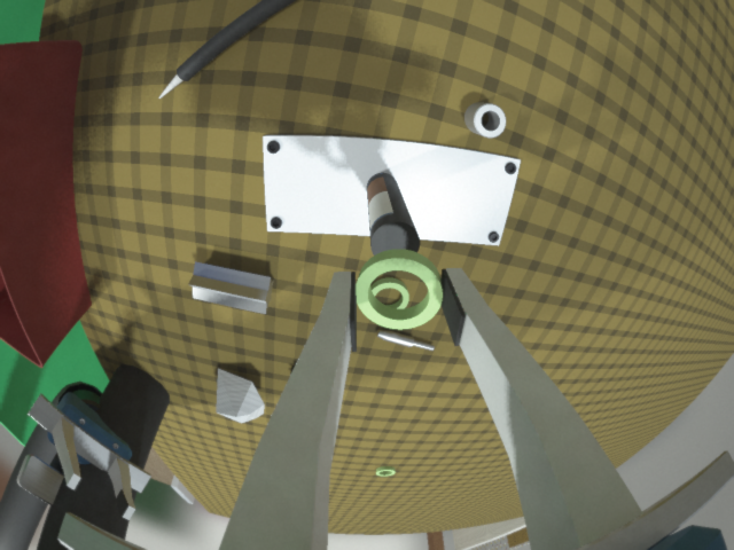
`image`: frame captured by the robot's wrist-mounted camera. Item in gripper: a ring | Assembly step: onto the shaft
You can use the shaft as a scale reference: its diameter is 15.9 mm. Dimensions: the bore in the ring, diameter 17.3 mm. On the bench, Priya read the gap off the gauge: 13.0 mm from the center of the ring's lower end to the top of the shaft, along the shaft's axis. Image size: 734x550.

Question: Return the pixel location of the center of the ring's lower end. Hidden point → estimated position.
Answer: [399, 285]
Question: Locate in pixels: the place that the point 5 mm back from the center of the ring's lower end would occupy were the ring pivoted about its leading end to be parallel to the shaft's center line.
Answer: [401, 295]
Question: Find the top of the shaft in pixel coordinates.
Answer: [395, 244]
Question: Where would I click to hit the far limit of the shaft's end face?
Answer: [399, 265]
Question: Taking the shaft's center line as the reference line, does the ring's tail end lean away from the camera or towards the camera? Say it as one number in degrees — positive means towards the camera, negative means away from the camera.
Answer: 2
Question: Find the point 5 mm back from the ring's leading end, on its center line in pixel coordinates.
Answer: [398, 295]
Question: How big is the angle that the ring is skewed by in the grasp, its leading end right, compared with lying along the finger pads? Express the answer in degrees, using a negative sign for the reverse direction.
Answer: 9
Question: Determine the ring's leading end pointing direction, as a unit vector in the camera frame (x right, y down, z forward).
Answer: [0.14, -0.53, 0.84]
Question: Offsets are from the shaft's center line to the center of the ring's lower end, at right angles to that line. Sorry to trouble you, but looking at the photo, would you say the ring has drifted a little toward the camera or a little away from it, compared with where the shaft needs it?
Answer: away
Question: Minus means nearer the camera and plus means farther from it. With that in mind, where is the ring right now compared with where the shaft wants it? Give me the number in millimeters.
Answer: +6.7 mm
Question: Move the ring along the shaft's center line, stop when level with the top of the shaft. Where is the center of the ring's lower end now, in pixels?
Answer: [395, 263]
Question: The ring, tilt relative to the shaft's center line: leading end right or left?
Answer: Right
